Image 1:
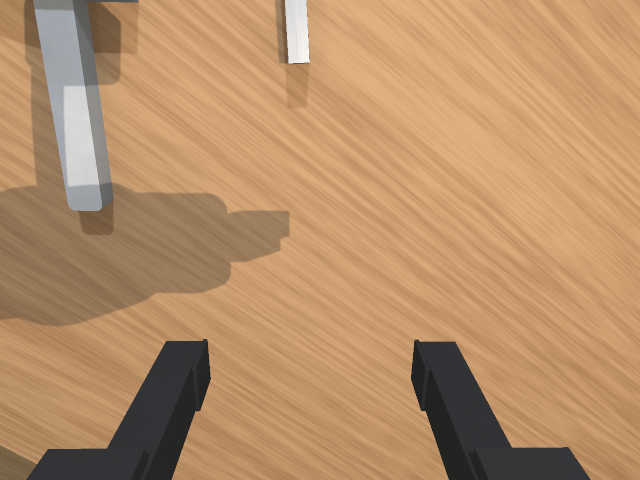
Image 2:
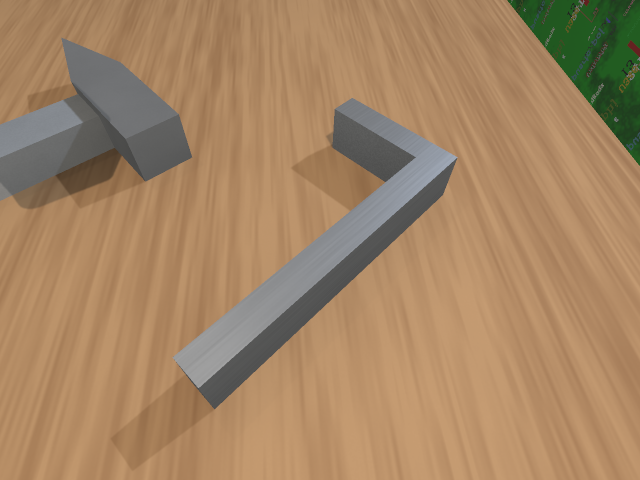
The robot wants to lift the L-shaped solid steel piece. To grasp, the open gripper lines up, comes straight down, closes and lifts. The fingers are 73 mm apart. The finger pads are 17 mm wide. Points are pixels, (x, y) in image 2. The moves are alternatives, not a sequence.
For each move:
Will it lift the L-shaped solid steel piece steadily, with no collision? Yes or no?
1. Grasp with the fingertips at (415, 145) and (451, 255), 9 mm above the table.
No
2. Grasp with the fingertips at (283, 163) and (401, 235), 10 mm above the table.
Yes
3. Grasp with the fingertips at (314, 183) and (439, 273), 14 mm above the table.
Yes
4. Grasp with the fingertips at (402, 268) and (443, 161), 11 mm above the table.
No
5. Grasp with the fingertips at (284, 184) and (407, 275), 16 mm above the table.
Yes
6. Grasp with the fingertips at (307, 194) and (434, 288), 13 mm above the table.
Yes
